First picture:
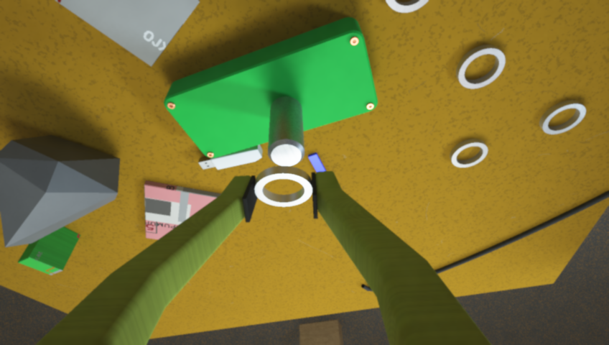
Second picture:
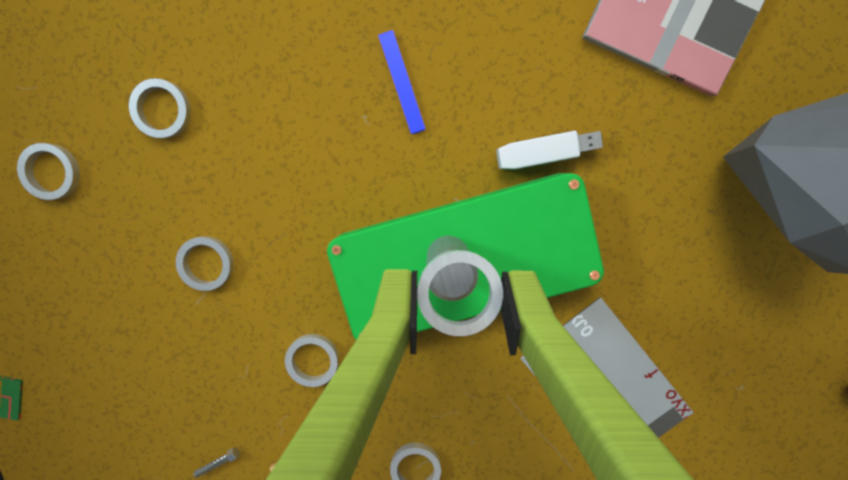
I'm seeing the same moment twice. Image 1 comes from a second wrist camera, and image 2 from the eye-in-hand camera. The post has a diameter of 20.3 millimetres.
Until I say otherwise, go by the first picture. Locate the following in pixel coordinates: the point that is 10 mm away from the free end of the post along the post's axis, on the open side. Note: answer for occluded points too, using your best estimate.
(286, 168)
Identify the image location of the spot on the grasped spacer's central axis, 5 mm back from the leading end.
(283, 191)
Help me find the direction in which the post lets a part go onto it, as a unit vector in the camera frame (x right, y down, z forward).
[-0.04, -0.73, 0.68]
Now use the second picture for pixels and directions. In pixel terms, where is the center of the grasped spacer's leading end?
(458, 291)
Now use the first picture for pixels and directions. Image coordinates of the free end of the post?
(286, 155)
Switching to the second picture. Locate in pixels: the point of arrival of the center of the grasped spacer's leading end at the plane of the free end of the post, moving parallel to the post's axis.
(455, 277)
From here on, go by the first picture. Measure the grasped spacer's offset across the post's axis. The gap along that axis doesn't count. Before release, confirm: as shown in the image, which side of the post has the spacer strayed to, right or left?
Left
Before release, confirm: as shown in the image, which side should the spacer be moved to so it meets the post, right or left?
Right
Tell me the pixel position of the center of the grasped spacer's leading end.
(283, 182)
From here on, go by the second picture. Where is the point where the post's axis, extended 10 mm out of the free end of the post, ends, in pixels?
(453, 283)
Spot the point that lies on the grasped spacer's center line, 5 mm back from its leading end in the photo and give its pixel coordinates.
(460, 293)
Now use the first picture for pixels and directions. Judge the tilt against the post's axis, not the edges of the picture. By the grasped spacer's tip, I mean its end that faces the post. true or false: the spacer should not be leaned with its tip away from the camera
false
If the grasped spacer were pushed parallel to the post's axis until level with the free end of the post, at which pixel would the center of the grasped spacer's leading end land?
(283, 155)
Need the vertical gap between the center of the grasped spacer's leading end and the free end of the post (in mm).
19.9
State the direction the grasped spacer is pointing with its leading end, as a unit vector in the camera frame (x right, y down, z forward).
[-0.03, -0.79, 0.61]
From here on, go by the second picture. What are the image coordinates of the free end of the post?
(452, 277)
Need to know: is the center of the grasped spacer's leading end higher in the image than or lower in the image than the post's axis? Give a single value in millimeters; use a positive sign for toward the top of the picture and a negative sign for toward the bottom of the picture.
-0.2
